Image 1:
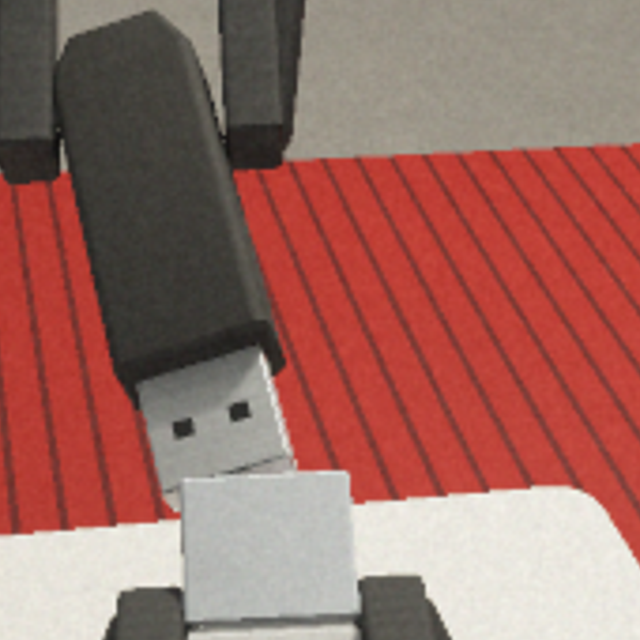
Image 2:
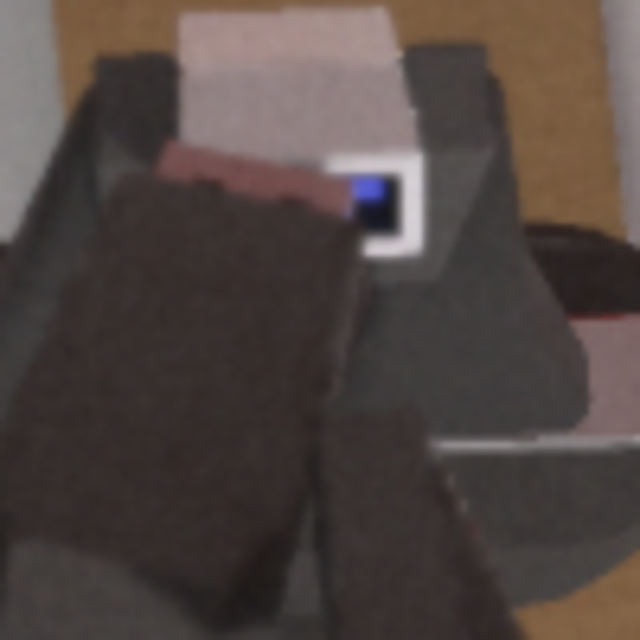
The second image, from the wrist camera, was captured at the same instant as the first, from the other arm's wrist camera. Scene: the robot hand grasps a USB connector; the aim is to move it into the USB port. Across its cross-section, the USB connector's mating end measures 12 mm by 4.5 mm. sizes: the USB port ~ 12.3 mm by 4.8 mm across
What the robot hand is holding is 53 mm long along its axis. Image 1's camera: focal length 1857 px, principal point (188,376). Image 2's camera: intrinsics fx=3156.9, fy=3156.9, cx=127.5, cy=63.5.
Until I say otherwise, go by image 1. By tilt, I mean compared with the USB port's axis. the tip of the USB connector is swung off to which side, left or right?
right

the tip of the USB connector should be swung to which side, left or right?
left

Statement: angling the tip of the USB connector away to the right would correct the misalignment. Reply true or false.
false

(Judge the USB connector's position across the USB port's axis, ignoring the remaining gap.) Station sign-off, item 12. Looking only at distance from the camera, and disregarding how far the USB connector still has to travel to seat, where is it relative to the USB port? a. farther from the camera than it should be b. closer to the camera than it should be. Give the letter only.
a

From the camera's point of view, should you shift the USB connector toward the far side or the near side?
The near side

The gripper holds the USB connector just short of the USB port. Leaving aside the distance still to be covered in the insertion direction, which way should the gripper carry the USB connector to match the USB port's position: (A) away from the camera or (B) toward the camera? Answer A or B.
B

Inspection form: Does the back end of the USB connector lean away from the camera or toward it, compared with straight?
The back end leans 5° away from the camera.

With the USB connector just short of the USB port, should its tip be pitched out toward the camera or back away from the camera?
Back away from the camera

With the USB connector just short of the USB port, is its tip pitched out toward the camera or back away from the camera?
Out toward the camera

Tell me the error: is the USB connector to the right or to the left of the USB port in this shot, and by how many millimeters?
To the left, 3.0 millimeters

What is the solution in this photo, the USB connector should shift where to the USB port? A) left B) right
B

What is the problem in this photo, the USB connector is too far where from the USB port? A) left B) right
A
